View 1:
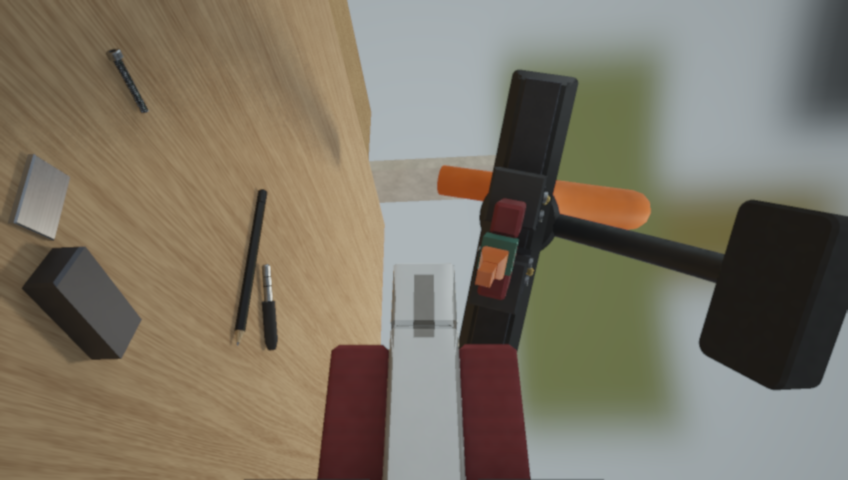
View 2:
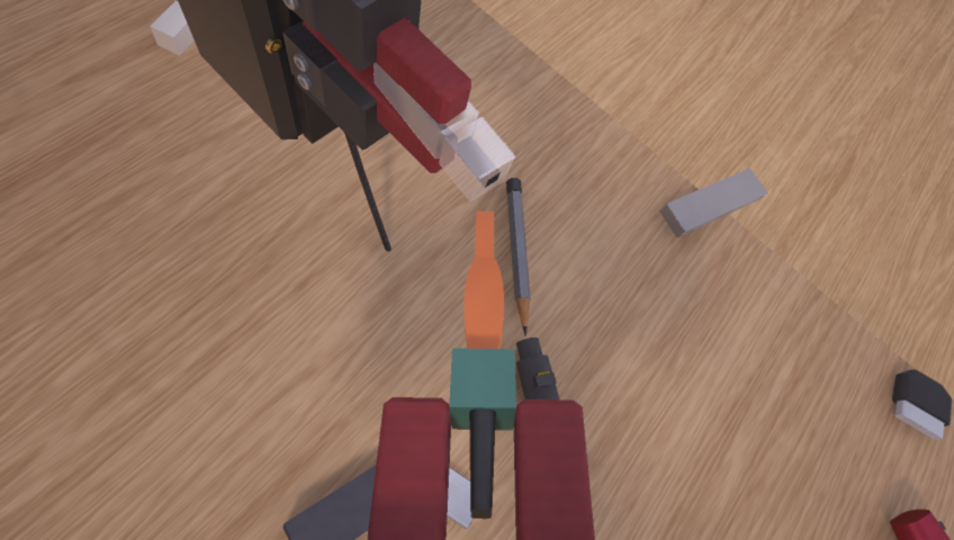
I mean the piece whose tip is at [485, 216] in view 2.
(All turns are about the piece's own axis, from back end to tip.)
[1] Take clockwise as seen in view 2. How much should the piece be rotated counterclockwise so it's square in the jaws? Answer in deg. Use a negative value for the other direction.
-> 0
